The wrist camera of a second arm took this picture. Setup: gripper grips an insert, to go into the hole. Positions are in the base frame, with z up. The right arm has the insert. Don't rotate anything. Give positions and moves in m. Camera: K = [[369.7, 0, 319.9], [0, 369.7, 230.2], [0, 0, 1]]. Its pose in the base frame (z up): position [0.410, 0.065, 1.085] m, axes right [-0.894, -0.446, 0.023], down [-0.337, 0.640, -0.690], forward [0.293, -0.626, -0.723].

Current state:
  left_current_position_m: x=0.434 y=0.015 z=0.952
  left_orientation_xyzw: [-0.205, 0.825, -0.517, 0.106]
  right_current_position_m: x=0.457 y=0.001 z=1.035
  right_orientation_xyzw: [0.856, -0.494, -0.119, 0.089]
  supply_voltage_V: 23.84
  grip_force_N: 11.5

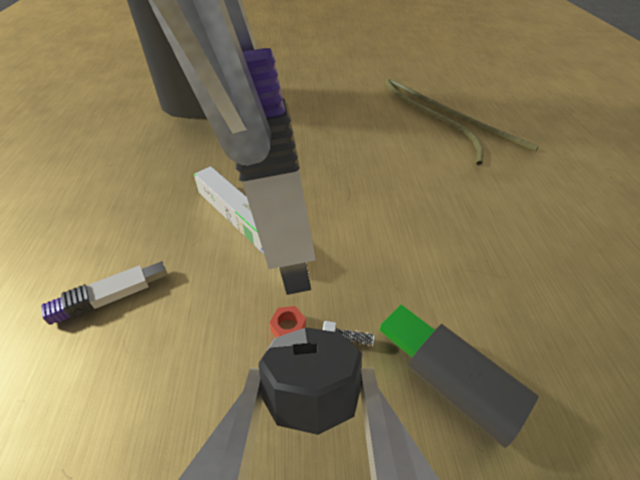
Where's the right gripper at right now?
x=0.457 y=0.001 z=1.035

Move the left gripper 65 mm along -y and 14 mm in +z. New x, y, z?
x=0.434 y=-0.050 z=0.966
